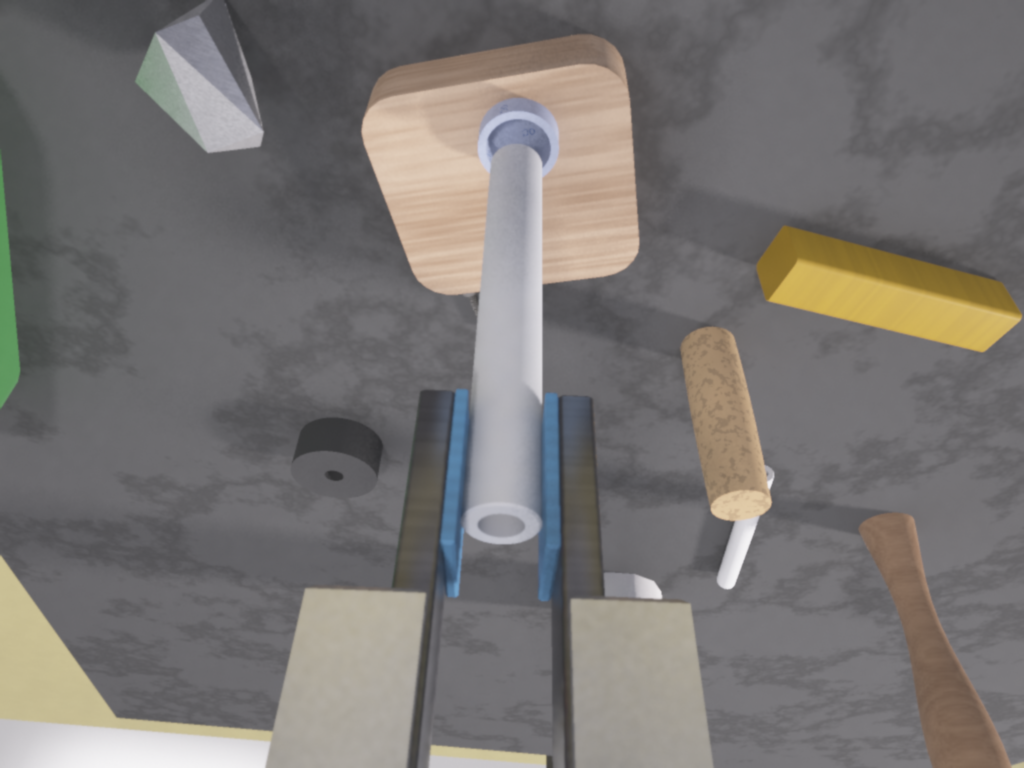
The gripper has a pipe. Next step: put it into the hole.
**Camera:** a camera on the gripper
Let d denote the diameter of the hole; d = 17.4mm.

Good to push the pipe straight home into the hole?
Yes. It's lined up and straight, so slide it straight in.
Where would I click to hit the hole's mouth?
[518, 149]
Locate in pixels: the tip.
[516, 167]
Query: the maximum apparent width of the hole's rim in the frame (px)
65
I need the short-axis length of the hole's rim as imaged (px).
58
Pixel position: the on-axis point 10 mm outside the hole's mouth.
[517, 170]
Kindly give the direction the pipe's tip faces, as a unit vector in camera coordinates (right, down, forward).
[0.03, -0.76, 0.65]
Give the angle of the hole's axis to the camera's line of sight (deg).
31
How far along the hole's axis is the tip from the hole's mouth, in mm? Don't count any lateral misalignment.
7.5 mm
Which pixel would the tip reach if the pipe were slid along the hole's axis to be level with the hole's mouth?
[516, 151]
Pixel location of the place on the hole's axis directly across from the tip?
[517, 165]
